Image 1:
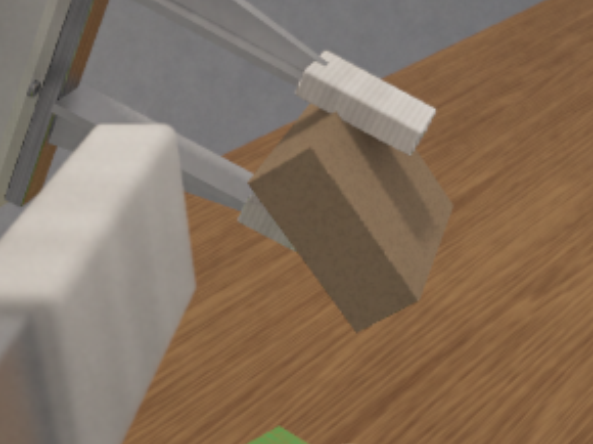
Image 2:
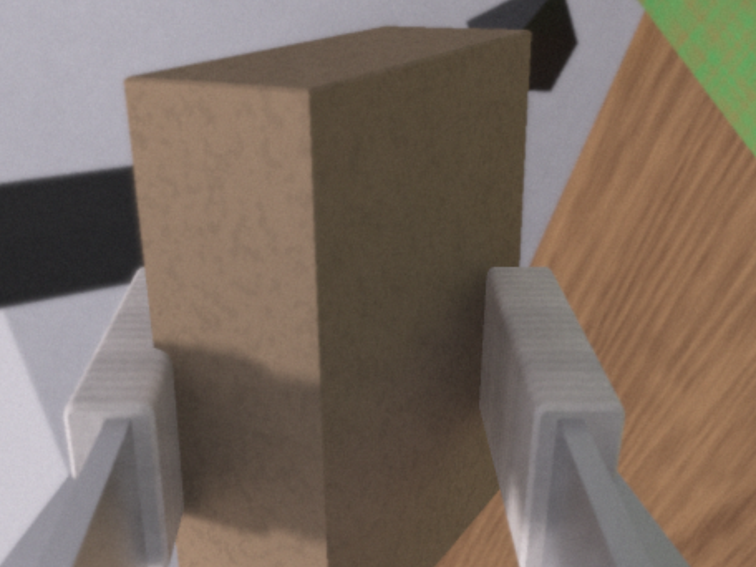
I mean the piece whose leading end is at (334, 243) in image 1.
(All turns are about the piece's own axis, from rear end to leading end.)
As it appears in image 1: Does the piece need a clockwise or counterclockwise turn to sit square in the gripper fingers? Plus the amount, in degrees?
31° counterclockwise
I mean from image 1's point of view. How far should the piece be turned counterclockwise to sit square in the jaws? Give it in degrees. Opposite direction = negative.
31
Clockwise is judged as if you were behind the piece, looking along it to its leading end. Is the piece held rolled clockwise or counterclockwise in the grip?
Counterclockwise
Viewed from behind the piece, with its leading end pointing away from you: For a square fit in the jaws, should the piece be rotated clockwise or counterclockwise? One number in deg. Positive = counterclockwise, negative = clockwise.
-31
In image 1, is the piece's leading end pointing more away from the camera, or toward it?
Toward
